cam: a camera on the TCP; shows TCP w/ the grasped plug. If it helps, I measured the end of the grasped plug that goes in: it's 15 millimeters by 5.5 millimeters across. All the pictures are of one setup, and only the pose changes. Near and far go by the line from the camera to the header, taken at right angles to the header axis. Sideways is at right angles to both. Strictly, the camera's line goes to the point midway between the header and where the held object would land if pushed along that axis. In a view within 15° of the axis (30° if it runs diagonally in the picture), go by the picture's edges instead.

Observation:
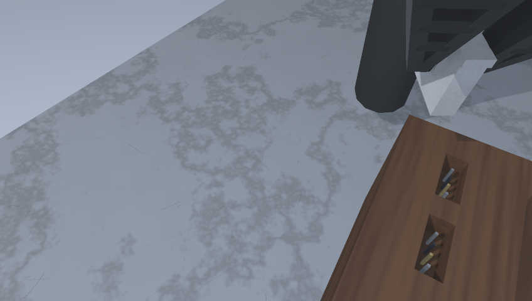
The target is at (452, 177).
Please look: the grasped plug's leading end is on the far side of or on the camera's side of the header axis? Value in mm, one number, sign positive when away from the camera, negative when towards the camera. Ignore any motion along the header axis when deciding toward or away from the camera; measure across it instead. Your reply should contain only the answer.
4.2

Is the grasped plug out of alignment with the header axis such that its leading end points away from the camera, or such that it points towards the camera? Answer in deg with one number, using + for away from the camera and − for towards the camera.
6.0

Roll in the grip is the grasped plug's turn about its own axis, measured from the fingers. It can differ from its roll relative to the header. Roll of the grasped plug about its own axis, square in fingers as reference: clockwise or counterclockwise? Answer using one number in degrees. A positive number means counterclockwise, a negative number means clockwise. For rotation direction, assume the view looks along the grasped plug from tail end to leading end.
2.3

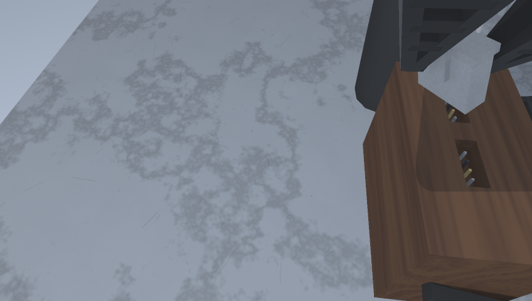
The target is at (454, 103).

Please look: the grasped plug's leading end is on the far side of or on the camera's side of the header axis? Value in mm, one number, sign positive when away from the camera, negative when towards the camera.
-19.4

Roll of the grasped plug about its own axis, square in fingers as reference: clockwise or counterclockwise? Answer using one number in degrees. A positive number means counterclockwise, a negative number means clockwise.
30.3

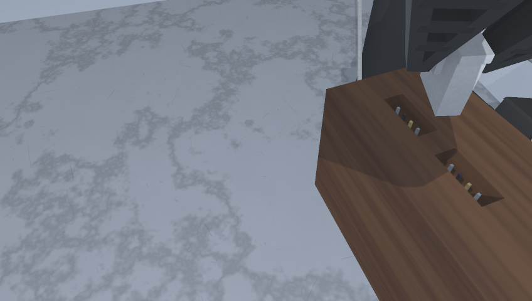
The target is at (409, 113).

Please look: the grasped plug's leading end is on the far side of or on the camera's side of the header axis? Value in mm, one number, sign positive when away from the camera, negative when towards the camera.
-0.2

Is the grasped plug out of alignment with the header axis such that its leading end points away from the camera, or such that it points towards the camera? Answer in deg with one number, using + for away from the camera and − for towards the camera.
3.2

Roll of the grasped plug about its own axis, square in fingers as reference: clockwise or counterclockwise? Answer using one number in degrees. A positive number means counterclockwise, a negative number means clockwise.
0.0

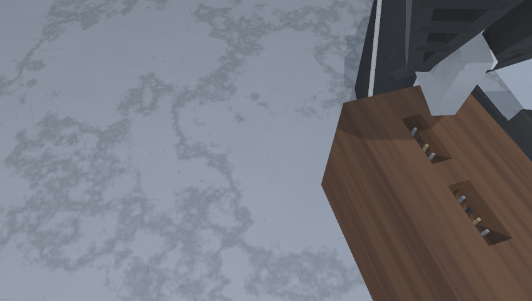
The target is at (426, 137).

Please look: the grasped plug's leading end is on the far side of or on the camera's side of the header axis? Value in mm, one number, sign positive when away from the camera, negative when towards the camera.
3.4

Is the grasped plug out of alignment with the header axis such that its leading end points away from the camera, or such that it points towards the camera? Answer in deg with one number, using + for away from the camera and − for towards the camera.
2.6

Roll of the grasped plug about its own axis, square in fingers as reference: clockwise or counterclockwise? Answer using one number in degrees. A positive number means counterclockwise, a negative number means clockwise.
4.6
